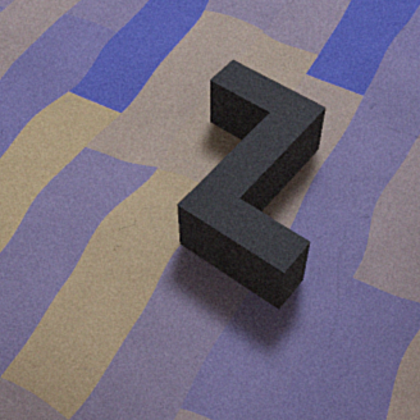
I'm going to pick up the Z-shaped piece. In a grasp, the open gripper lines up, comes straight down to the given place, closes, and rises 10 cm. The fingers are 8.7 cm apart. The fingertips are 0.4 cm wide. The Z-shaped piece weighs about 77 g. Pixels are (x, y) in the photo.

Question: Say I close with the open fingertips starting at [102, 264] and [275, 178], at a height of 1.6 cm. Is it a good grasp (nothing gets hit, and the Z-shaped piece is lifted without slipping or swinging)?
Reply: No.
